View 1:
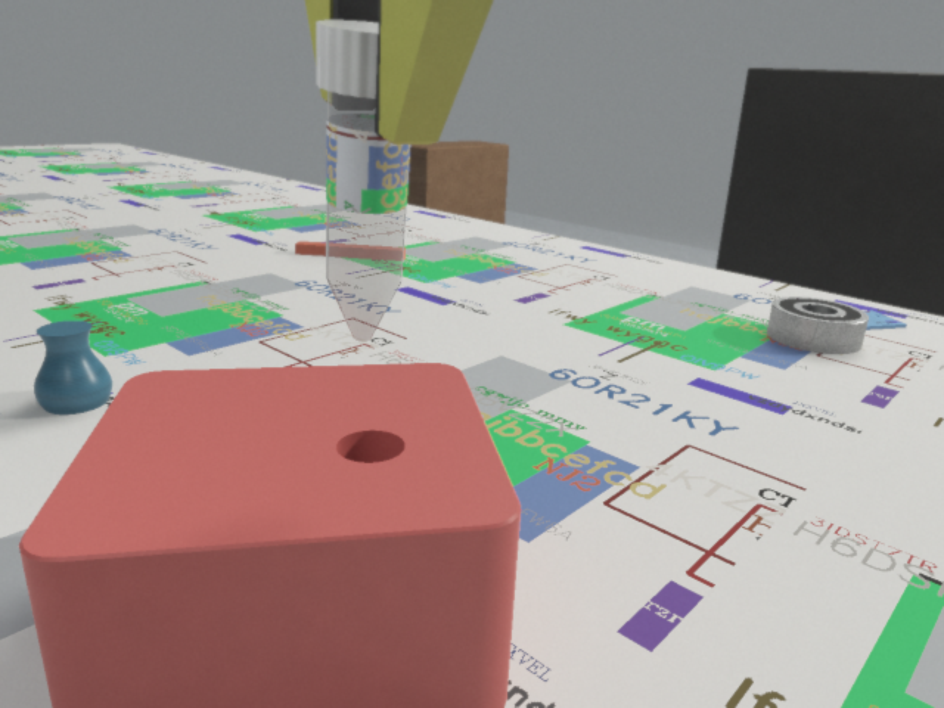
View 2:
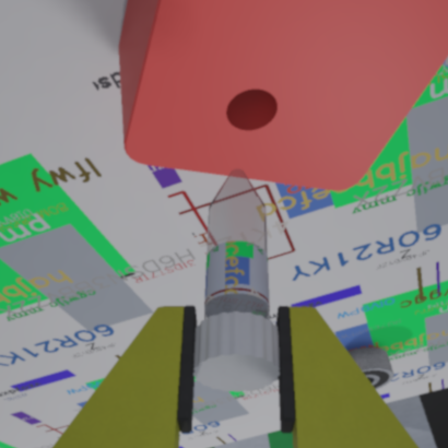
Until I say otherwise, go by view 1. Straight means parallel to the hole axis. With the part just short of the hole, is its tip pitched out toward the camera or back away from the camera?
Back away from the camera

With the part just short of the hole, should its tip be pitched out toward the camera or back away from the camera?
Out toward the camera

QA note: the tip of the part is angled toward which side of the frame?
Left

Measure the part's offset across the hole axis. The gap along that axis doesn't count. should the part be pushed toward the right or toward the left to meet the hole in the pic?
toward the right

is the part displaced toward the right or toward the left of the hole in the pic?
toward the left

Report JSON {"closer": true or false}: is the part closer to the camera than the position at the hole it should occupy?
{"closer": true}
